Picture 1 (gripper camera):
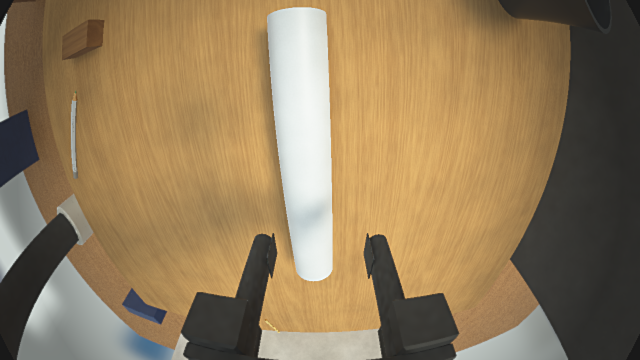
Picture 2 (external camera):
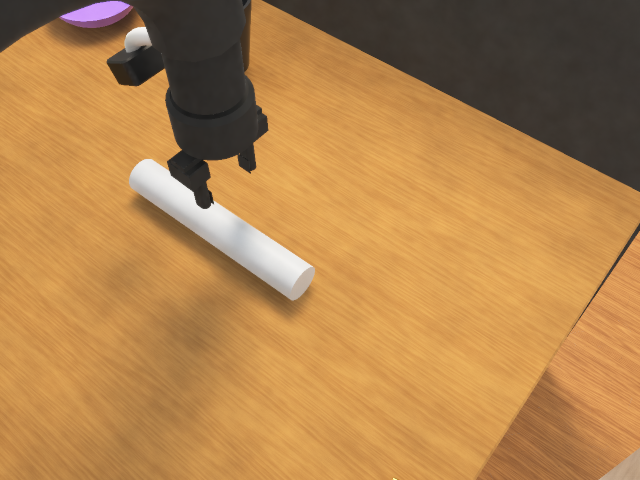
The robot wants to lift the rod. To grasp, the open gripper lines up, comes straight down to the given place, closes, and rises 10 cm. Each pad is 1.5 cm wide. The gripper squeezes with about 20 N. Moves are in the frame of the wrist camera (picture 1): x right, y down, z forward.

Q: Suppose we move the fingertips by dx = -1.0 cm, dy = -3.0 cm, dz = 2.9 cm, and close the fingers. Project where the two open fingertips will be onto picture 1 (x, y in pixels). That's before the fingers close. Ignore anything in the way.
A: (269, 184) and (341, 185)

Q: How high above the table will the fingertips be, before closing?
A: 4.3 cm

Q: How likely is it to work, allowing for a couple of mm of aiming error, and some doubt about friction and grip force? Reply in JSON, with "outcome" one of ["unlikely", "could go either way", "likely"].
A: {"outcome": "unlikely"}
